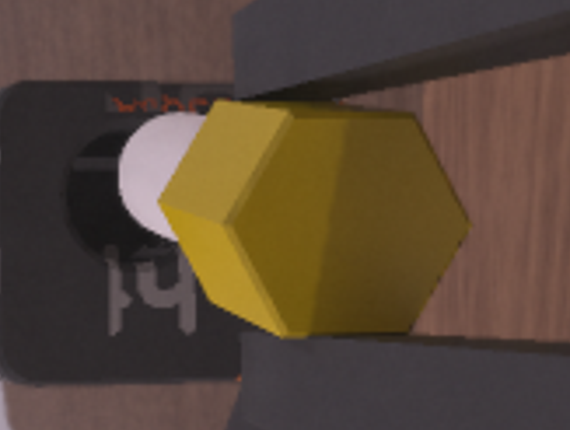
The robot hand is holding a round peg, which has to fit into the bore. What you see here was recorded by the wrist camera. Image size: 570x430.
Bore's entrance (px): [134, 195]
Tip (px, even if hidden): [176, 174]
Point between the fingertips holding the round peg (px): [276, 215]
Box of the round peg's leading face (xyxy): [125, 122, 226, 225]
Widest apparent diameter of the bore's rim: 137 px
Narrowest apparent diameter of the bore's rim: 128 px
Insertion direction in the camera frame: [-0.22, 0.08, 0.97]
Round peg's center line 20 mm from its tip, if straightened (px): [261, 160]
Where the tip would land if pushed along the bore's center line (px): [145, 178]
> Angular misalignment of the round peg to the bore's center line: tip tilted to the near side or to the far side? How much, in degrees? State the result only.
6° to the far side
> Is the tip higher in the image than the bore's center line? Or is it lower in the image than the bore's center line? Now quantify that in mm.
1 mm higher
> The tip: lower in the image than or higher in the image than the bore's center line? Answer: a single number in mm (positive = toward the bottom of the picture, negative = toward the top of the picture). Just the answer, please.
-1
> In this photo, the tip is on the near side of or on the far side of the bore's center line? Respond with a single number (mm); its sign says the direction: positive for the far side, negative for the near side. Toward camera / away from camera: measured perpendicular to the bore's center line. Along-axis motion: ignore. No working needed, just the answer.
1
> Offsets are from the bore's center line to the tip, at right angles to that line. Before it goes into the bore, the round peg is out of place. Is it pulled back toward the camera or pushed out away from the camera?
Pushed out
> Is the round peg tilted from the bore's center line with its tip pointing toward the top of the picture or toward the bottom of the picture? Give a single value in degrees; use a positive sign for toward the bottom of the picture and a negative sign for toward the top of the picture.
-7
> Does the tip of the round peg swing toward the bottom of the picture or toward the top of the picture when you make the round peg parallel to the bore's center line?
Down
